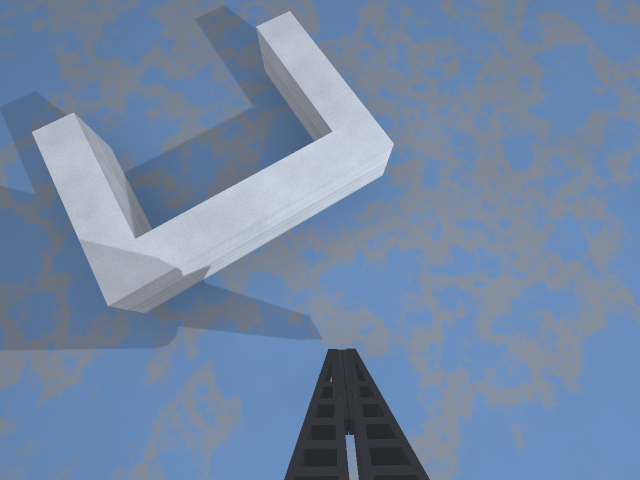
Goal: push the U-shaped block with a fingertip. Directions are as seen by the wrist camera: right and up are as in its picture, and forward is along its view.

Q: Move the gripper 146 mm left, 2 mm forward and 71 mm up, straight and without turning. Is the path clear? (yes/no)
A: no
